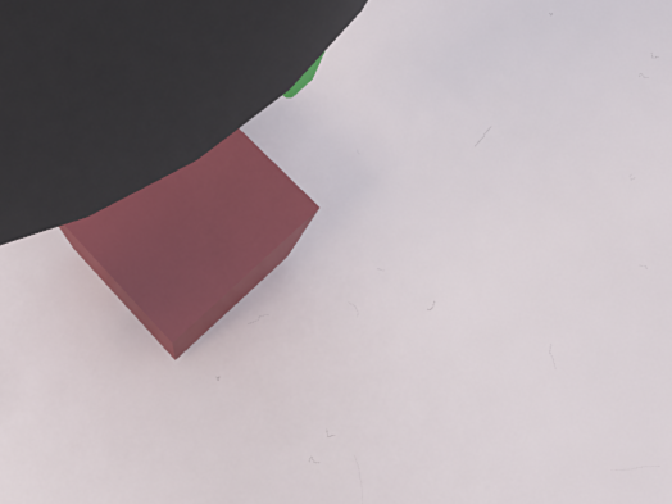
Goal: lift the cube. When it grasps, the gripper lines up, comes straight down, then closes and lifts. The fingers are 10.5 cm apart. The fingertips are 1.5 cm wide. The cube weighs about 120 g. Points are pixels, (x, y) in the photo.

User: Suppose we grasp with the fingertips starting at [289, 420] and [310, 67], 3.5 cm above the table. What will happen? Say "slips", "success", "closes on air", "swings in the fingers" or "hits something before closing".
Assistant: slips
